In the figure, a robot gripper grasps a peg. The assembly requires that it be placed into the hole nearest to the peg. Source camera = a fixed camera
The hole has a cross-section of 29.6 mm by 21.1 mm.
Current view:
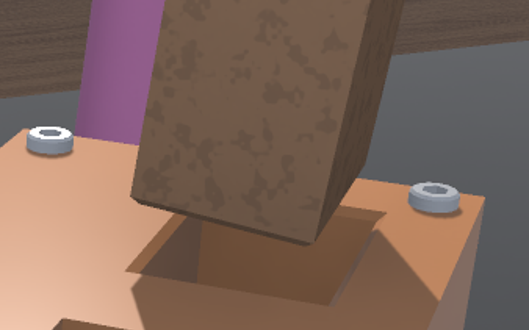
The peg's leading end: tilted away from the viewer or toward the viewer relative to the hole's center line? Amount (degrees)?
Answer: Away, 1°
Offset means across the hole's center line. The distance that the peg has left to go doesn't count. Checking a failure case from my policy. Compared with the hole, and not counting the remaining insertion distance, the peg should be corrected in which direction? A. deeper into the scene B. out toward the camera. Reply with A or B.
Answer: B
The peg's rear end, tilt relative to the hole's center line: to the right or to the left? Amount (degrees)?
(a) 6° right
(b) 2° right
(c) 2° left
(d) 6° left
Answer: a
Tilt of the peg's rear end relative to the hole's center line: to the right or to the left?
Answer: Right
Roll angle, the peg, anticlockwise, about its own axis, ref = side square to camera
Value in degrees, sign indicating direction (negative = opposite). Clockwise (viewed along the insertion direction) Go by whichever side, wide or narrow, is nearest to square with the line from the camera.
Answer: -10
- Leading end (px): (251, 187)
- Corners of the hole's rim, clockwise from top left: (205, 187), (377, 213), (326, 302), (135, 269)
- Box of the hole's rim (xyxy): [135, 187, 377, 302]
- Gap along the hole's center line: 5.0 mm
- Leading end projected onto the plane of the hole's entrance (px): (246, 228)
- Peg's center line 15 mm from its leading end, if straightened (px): (264, 58)
